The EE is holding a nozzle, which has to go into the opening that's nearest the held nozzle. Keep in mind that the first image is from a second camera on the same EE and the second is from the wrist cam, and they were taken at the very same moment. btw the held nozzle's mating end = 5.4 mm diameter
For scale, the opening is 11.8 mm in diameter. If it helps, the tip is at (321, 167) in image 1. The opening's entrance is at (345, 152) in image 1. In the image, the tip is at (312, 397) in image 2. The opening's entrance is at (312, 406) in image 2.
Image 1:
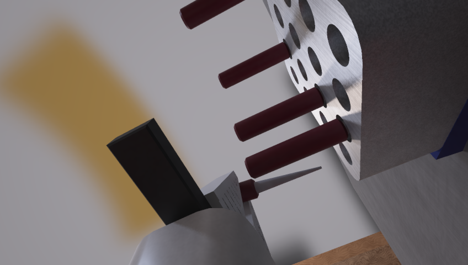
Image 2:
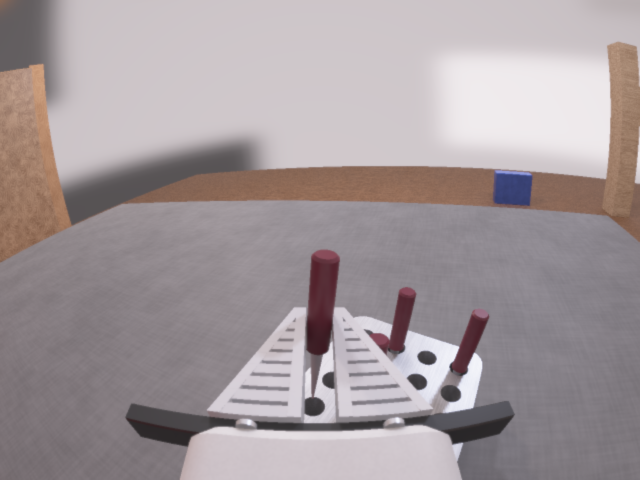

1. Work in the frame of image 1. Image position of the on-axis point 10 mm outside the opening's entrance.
(323, 161)

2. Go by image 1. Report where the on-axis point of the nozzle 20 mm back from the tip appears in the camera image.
(277, 181)

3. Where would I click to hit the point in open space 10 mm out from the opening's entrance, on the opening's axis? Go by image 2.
(312, 394)

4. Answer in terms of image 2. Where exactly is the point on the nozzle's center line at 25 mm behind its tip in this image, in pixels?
(316, 359)

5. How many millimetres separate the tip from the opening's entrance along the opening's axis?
12 mm

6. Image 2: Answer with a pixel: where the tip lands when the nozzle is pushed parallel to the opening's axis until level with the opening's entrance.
(312, 411)

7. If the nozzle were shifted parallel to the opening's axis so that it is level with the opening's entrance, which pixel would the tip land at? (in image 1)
(348, 156)

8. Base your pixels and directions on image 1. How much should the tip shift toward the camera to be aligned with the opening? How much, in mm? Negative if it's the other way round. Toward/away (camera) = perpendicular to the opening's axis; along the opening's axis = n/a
-3

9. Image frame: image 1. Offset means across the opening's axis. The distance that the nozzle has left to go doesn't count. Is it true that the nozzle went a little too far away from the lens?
No

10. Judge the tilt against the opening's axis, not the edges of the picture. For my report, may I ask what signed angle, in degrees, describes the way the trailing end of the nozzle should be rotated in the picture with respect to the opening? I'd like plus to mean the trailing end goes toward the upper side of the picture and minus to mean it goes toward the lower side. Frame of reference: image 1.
-5°

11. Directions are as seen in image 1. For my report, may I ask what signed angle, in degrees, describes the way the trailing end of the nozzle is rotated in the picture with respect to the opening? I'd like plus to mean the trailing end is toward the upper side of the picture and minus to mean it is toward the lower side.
+5°

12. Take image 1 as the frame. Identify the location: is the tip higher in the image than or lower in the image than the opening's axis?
lower

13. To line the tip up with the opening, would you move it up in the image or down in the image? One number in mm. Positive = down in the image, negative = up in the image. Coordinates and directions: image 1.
-2
